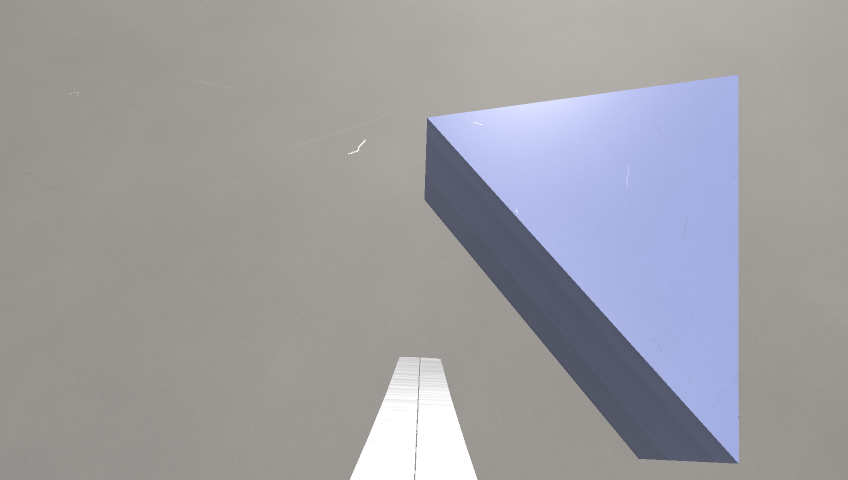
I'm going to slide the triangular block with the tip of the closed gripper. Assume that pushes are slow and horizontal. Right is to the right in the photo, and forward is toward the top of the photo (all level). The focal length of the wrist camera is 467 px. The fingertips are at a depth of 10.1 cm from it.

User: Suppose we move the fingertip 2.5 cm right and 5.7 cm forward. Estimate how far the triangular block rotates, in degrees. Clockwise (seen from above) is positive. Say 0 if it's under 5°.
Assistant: 30
